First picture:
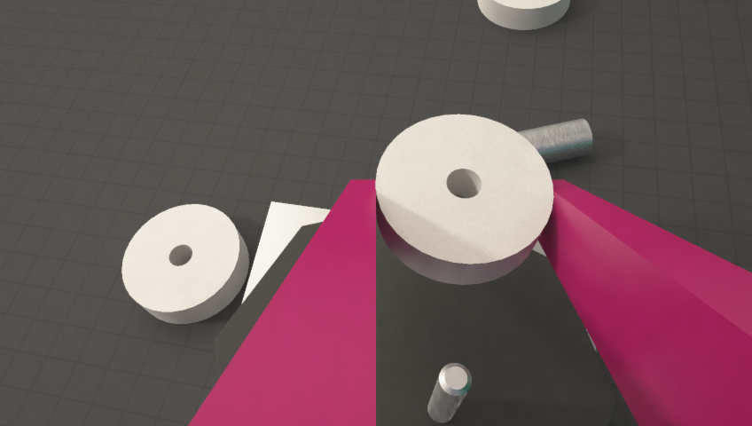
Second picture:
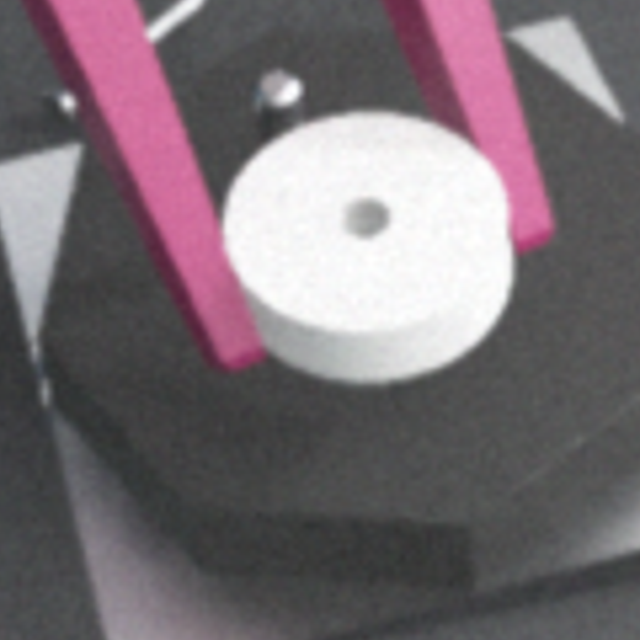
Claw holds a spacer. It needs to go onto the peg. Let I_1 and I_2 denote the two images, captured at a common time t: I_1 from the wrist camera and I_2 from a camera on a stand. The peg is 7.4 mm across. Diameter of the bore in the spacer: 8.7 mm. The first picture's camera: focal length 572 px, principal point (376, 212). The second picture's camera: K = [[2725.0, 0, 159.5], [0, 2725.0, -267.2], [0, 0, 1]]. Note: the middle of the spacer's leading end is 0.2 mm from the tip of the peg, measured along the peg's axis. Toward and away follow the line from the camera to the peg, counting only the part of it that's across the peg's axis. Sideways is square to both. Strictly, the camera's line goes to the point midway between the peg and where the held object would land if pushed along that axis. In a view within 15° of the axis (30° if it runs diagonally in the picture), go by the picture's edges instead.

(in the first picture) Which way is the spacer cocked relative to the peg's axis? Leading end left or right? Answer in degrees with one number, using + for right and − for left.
0

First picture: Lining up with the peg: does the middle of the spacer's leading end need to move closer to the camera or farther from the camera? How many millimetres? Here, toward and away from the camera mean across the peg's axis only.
Closer, 42 mm

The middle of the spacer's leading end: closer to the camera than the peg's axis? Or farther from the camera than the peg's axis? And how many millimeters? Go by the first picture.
Farther, 42 mm
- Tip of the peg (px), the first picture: (456, 377)
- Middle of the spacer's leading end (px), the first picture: (457, 208)
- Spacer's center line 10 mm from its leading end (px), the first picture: (462, 188)
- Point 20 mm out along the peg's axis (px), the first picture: (468, 352)
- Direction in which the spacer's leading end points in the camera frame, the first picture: [0.00, 0.50, 0.87]
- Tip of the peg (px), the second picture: (275, 84)
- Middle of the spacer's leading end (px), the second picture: (370, 270)
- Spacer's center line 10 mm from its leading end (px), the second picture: (366, 227)
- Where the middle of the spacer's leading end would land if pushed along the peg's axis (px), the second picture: (370, 271)
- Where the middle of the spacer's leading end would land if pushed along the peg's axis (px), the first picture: (457, 209)
